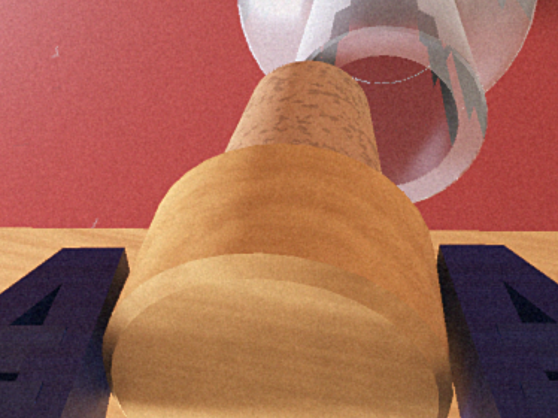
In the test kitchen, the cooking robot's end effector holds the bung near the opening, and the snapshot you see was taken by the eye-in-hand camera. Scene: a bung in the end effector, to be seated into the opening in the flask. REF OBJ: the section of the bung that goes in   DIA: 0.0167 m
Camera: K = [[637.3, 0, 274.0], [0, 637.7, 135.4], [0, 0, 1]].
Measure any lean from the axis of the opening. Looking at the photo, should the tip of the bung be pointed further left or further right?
It should be pointed further right.

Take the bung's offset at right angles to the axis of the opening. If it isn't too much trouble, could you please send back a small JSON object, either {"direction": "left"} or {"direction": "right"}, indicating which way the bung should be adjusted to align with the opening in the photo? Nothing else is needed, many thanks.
{"direction": "right"}

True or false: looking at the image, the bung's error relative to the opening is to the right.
False

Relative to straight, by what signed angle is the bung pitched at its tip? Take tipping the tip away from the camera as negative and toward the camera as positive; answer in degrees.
+2.2°

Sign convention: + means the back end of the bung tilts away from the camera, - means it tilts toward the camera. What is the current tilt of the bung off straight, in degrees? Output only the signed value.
+2.2

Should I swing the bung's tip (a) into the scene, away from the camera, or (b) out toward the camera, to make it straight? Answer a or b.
a
